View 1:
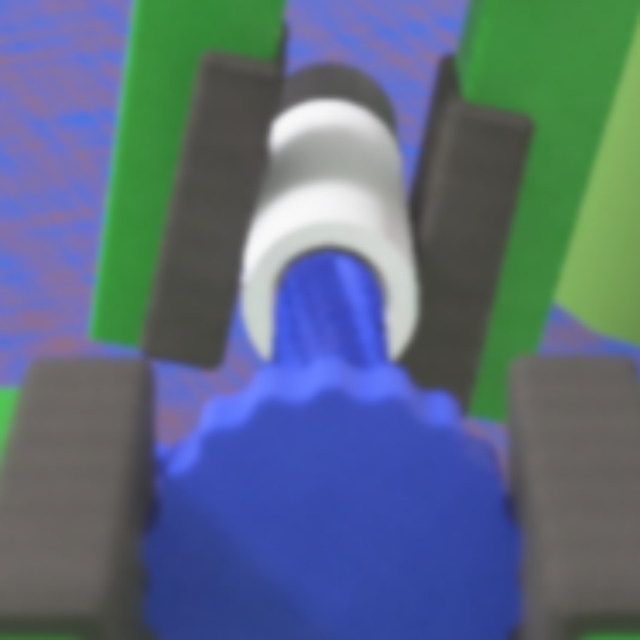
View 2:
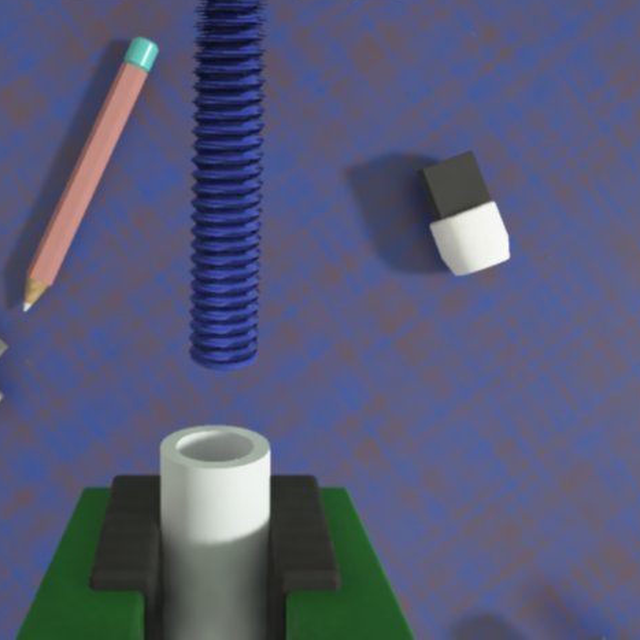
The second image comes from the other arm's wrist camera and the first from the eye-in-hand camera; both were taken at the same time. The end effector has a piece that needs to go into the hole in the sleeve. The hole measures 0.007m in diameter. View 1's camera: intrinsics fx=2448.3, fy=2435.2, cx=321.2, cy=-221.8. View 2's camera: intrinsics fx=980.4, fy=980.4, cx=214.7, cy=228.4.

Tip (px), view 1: [329, 306]
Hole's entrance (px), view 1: [329, 303]
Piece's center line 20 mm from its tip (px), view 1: [330, 420]
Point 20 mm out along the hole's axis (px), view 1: [331, 442]
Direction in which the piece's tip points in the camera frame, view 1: [0.00, -0.04, 1.00]
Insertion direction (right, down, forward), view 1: [0.00, -0.13, 0.99]
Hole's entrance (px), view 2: [215, 446]
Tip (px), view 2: [223, 357]
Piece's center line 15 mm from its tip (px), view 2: [227, 186]
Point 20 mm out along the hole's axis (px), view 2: [215, 227]
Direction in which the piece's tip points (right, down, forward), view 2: [-0.02, 0.96, 0.26]
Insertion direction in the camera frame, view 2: [0.00, 0.98, 0.18]
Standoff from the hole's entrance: 9.2 mm
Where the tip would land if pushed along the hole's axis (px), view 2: [223, 459]
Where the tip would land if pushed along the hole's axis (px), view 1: [328, 251]
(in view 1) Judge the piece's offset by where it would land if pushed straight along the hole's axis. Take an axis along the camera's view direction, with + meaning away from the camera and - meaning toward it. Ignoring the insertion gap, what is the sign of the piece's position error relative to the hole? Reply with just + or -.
-
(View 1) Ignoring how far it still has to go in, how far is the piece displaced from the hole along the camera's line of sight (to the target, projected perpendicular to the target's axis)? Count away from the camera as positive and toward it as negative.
-3.1 mm
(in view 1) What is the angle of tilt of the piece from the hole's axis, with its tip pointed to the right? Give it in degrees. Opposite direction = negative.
0
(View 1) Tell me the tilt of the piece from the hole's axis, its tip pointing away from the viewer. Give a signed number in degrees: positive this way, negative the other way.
5
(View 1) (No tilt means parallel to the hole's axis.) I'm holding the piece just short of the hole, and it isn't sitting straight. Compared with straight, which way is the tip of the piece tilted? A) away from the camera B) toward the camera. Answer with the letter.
A
